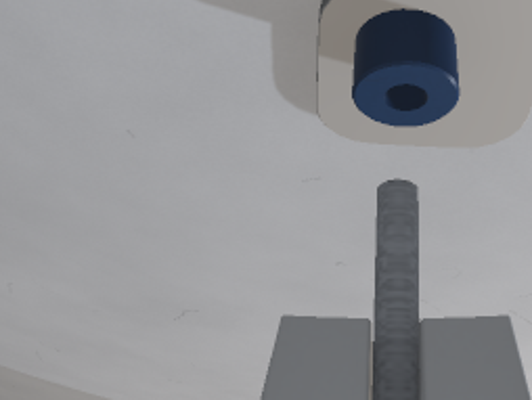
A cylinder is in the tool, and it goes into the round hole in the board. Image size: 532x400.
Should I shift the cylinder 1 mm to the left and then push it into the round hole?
No. That move goes the wrong way. Tilt the cylinder's rear end 3.5° nearer to the camera, pivoting on its leading end. Move the cylinder 1 mm to the right. Then slide it straight in.
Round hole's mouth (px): (405, 97)
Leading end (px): (397, 187)
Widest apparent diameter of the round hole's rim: 44 px
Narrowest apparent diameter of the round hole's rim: 27 px
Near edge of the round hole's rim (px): (405, 84)
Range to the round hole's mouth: 10.1 cm
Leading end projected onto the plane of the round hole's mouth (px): (398, 97)
